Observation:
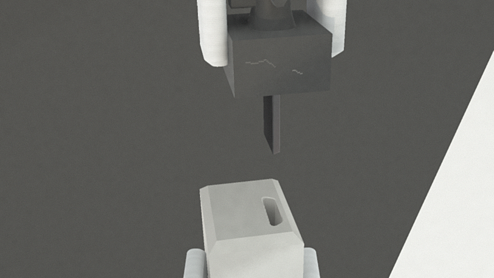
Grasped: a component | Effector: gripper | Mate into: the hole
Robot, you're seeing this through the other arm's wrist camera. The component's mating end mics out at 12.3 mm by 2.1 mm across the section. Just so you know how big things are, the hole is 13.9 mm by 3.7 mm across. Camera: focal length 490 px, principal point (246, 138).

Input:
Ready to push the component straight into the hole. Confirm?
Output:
Yes. It's lined up and straight, so guide it straight in.
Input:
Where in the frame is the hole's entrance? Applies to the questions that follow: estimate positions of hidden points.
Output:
(272, 210)
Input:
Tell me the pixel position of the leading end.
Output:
(272, 143)
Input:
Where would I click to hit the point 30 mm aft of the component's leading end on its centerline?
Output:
(271, 28)
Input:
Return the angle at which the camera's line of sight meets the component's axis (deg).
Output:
63°
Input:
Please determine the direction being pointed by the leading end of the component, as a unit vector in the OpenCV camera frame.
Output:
[0.03, 0.89, 0.45]
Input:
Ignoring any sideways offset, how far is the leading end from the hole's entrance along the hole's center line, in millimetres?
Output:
21 mm
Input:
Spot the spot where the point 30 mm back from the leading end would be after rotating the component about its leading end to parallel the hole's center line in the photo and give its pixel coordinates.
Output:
(271, 28)
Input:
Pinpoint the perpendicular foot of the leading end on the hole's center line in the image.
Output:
(272, 143)
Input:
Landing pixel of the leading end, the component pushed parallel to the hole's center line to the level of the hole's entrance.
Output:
(272, 210)
